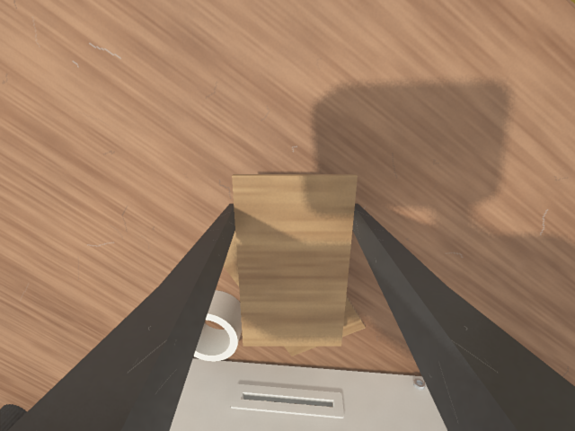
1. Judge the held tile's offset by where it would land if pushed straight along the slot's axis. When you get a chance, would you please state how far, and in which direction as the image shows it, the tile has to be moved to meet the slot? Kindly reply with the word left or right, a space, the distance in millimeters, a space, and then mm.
left 2.1 mm
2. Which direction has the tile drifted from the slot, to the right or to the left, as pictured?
It has drifted to the right.
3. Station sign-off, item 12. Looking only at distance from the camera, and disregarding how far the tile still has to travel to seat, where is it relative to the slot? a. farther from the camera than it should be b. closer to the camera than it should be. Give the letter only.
a
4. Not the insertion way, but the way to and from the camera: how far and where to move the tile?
1.1 mm closer to the camera
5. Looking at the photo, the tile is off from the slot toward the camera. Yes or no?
No
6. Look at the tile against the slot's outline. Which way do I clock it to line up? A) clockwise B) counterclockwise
A
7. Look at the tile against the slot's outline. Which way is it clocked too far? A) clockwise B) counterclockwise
B
